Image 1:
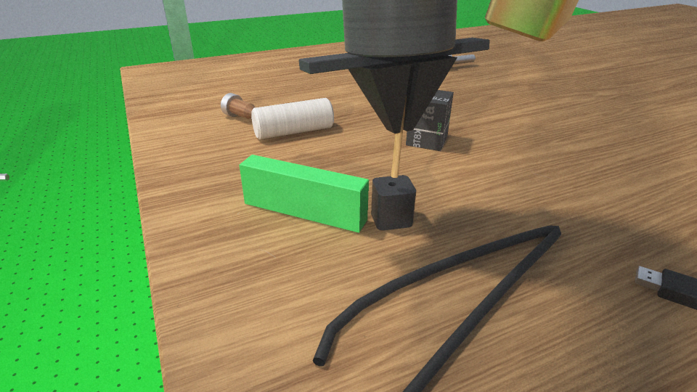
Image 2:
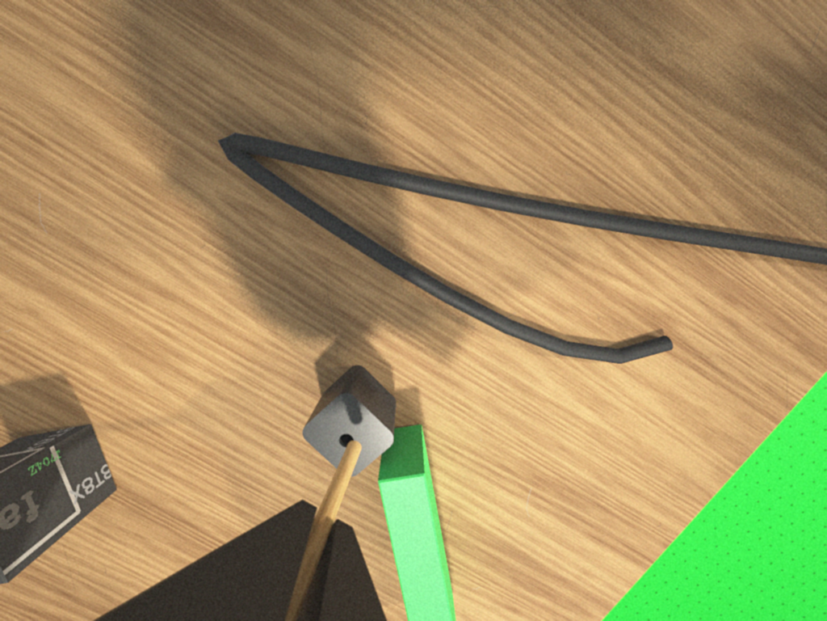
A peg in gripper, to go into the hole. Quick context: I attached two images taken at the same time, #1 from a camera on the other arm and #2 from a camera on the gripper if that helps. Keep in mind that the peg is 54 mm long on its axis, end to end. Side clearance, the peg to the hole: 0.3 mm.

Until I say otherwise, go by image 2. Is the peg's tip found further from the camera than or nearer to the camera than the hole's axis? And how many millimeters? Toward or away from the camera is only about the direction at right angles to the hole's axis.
Nearer, 4.4 mm
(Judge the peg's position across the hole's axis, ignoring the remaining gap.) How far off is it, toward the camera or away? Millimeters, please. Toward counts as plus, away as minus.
+4.4 mm
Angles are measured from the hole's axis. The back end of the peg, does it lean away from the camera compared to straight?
Yes
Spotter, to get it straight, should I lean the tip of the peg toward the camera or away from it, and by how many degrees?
Away from the camera, 2°
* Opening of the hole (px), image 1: (392, 184)
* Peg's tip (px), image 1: (394, 176)
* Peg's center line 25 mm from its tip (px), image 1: (398, 140)
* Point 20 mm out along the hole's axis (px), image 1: (394, 157)
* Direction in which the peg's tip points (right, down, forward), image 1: [-0.04, 0.88, 0.48]
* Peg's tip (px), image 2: (354, 446)
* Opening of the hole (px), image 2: (346, 440)
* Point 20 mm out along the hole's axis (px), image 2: (334, 479)
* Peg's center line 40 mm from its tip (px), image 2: (307, 559)
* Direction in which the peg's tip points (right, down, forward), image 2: [0.09, -0.20, 0.98]
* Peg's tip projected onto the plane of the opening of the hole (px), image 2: (358, 431)
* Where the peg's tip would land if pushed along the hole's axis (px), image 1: (393, 188)
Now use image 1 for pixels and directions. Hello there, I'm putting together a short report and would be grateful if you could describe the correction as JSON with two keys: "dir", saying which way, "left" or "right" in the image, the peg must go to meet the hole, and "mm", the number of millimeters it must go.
{"dir": "left", "mm": 1.2}
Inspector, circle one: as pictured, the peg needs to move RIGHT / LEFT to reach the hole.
Left
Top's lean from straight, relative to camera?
5° away from the camera.
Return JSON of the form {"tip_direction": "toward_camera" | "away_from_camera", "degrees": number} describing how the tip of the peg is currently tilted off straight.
{"tip_direction": "toward_camera", "degrees": 5}
